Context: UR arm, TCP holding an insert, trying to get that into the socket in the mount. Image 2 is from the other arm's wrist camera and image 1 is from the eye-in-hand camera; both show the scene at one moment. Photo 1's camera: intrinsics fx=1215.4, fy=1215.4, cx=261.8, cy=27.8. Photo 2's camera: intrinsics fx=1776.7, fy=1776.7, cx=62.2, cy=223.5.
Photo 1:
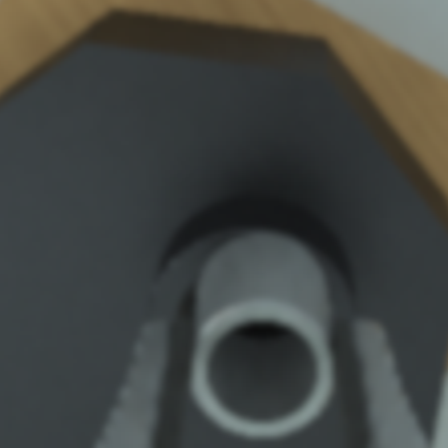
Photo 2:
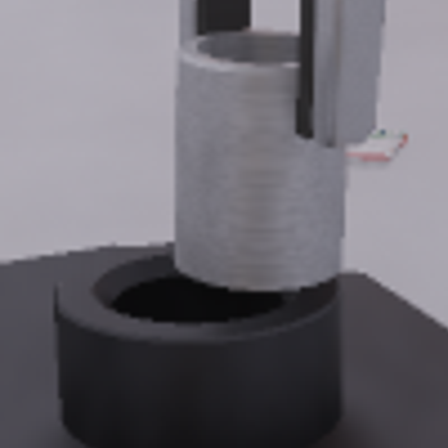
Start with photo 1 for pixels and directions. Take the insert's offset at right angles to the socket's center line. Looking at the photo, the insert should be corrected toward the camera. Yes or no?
No
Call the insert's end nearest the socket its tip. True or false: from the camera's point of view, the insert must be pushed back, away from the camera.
True
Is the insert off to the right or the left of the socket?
It's off to the right.
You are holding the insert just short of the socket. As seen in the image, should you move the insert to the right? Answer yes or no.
No
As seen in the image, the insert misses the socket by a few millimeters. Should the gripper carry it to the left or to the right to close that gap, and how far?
To the left, 1.1 mm
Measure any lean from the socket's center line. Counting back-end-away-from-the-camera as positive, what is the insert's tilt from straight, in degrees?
-2 degrees
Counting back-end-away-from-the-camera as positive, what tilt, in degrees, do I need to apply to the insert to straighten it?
2 degrees
